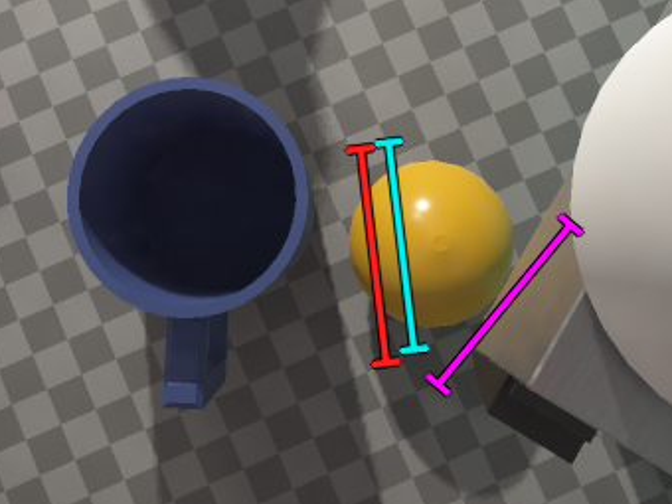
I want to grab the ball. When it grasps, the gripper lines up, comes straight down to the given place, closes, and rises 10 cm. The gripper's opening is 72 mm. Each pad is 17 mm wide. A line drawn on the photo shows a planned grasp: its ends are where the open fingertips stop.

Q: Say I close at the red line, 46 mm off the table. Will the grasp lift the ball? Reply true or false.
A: false
